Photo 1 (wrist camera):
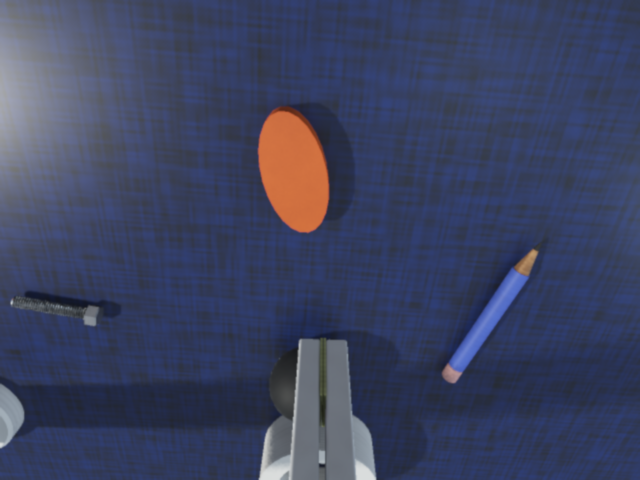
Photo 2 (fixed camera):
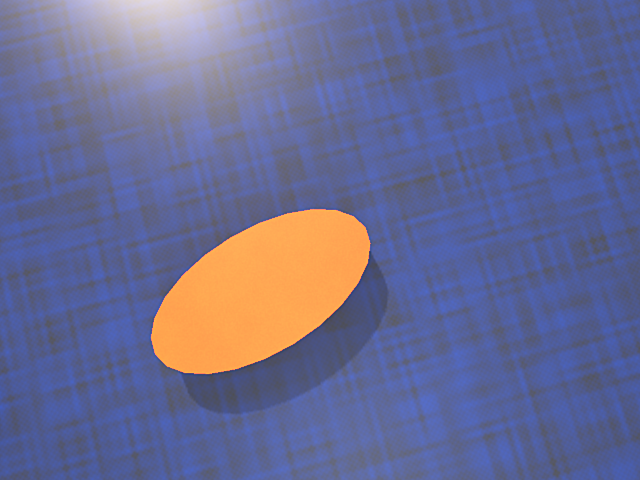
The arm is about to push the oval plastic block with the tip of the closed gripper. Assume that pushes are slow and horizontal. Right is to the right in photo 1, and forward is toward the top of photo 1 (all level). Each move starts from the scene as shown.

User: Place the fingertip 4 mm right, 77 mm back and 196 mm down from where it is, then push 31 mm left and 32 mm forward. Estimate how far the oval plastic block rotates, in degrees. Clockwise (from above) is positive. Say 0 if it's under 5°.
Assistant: 18

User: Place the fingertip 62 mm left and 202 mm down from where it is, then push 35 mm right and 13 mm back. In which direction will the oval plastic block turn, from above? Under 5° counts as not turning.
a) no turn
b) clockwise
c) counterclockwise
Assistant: a

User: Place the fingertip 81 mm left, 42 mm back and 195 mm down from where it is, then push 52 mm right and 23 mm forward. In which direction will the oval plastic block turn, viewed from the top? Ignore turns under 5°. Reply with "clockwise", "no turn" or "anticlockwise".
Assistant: no turn

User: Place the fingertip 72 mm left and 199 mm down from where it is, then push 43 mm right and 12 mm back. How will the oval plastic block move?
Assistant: It slides along with almost no turn.

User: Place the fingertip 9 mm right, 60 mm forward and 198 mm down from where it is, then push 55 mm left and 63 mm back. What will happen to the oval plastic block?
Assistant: It slides, and turns counterclockwise by about 40° (seen from above).

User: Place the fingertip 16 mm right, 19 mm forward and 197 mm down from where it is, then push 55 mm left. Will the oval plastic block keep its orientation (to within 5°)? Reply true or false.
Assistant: false

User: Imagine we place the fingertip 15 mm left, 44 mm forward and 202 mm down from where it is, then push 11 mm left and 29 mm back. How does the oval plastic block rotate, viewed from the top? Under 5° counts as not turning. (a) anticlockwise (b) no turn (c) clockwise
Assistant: a

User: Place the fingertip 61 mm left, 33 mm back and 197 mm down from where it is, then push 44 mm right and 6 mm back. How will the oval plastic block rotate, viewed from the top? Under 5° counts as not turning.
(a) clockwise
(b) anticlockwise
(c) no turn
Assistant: b

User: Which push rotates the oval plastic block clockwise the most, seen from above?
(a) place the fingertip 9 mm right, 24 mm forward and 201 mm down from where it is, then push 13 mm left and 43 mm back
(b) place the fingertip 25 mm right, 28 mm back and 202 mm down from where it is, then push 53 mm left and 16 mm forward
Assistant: (a)
